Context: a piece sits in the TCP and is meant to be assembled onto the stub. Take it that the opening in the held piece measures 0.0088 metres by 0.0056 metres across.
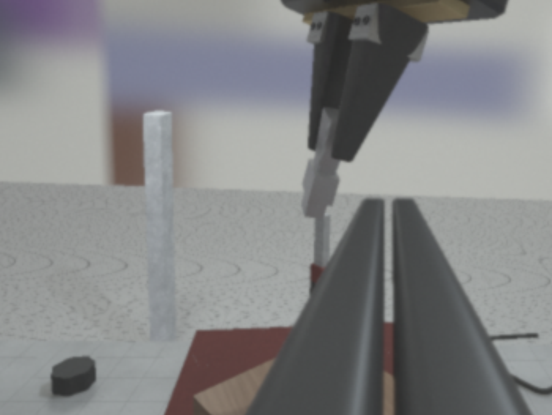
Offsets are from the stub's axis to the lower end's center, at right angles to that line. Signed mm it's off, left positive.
6.2 mm
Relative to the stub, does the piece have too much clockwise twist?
Yes.
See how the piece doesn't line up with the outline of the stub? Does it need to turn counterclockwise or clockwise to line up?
counterclockwise
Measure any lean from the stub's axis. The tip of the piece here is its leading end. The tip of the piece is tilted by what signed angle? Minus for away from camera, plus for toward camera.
-12°
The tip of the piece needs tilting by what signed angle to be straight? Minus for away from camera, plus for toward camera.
+12°
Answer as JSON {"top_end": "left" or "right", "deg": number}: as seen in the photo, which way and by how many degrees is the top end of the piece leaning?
{"top_end": "right", "deg": 13}
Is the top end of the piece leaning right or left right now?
Right
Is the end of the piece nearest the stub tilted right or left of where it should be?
left
